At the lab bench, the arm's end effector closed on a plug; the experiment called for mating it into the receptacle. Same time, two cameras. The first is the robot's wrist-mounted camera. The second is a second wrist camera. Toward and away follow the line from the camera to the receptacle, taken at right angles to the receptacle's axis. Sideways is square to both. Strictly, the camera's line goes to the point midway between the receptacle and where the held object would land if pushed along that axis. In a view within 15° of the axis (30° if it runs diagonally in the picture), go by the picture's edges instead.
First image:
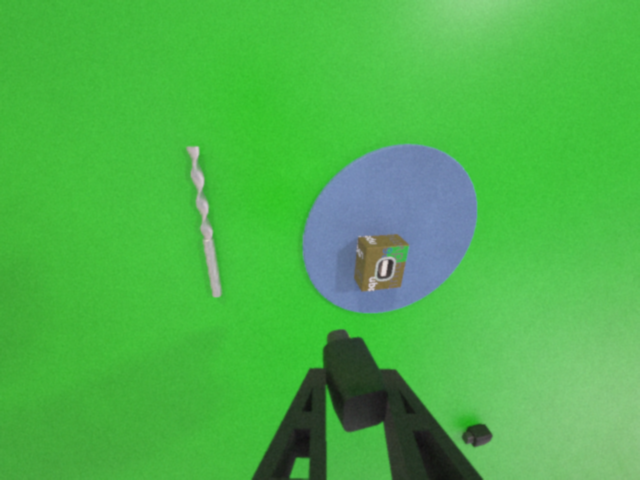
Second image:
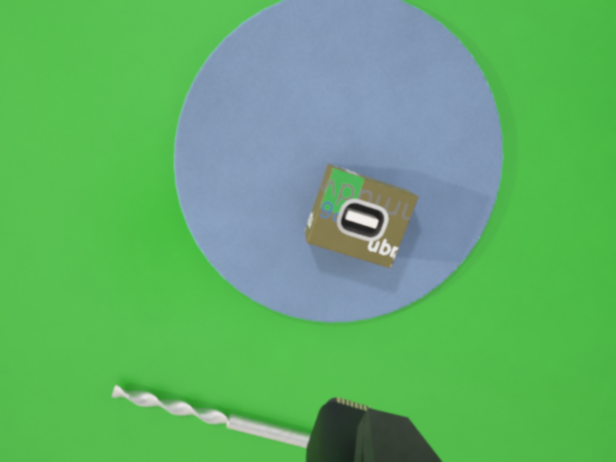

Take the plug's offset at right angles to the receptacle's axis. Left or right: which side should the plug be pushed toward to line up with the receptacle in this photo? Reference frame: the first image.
right

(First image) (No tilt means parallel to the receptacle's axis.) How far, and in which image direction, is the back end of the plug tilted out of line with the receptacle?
4° to the right

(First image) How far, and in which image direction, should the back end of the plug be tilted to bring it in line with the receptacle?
4° to the left

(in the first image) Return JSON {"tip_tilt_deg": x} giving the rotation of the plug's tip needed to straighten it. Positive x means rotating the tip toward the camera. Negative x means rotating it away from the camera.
{"tip_tilt_deg": 5}

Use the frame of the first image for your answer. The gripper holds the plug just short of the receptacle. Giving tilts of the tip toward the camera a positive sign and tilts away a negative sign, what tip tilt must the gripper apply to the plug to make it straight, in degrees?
+5°
